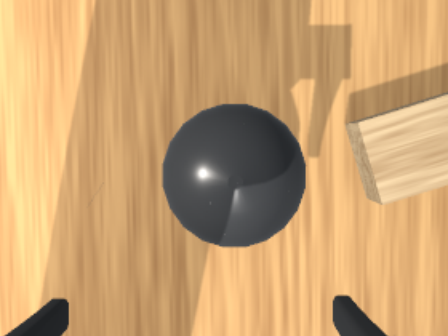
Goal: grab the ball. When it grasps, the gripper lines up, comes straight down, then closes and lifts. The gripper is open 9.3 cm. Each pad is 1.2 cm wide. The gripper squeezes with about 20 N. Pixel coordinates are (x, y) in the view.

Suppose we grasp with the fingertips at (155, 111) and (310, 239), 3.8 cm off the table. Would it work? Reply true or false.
true
